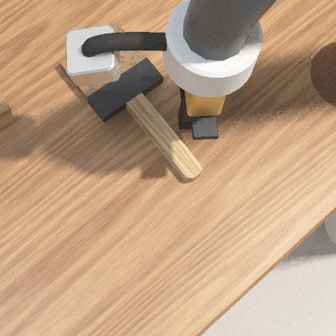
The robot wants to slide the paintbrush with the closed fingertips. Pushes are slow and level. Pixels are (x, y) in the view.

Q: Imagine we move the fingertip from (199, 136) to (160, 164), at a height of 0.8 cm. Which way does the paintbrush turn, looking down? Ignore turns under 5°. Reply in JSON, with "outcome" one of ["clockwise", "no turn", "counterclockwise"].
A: {"outcome": "clockwise"}
